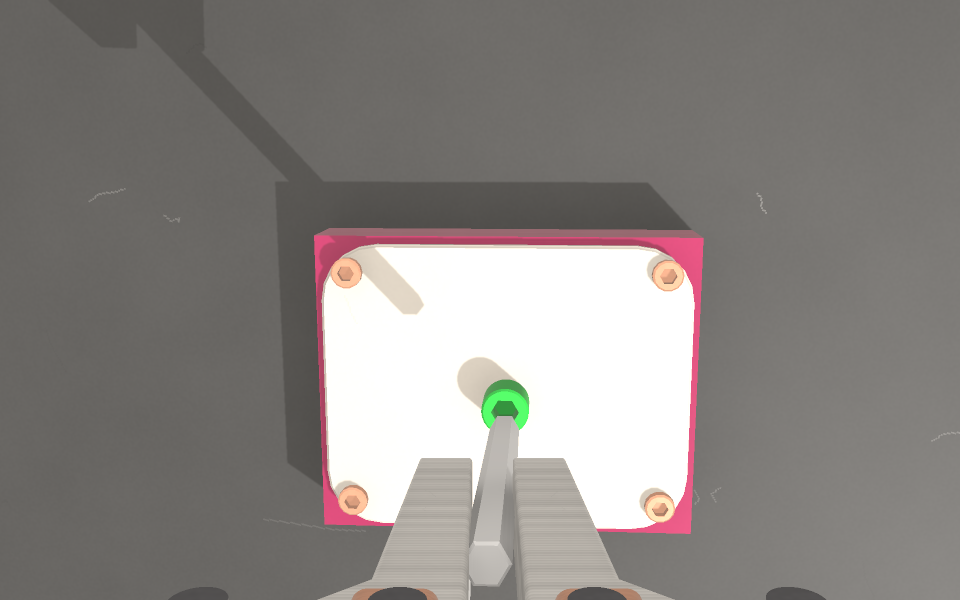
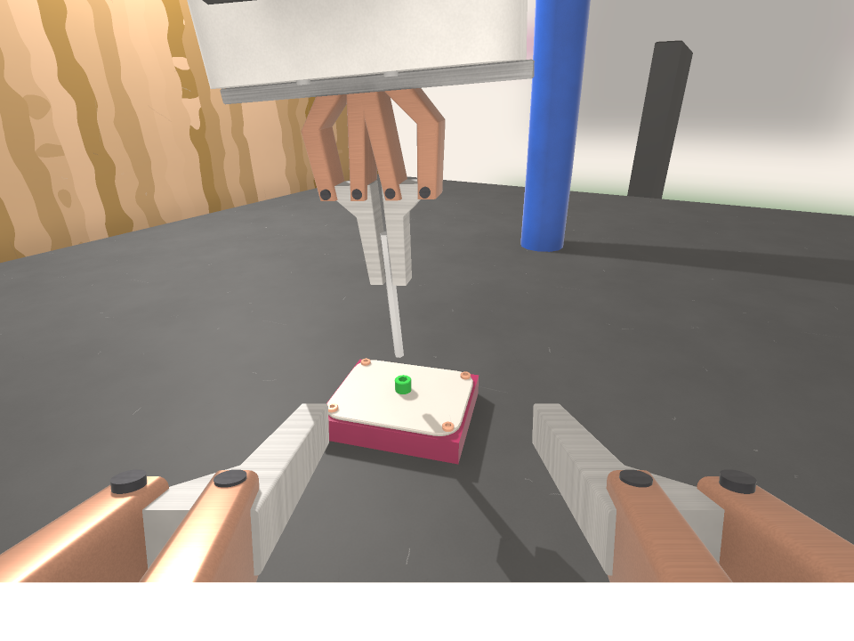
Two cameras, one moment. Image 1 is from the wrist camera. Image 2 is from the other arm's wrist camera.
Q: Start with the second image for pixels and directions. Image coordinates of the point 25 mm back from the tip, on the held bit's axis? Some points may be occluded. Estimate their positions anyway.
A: [394, 316]
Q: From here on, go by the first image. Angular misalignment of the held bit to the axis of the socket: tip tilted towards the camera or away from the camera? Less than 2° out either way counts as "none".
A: away
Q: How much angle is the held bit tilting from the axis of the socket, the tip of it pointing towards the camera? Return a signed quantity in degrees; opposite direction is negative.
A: -8
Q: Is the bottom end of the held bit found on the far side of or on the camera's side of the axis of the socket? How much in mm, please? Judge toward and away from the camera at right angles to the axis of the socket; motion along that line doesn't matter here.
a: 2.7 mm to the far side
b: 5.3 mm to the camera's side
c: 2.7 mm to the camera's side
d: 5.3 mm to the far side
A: c
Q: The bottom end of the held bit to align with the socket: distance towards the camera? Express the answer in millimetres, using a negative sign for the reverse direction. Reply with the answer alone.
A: -2.7
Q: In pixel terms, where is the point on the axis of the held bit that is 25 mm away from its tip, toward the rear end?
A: [500, 460]
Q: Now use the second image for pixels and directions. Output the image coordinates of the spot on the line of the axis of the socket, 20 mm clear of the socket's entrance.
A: [401, 347]
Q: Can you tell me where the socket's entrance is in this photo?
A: [402, 379]
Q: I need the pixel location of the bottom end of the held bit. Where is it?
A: [399, 355]
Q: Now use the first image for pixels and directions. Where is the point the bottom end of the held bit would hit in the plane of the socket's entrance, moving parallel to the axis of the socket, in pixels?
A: [508, 399]
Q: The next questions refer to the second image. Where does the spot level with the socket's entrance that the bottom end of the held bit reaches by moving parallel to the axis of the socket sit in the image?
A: [400, 381]
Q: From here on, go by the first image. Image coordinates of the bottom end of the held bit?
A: [504, 428]
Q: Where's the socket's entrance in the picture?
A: [504, 412]
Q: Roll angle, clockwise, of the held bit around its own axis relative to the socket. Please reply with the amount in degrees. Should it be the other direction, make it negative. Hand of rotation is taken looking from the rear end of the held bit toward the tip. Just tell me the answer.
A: 0
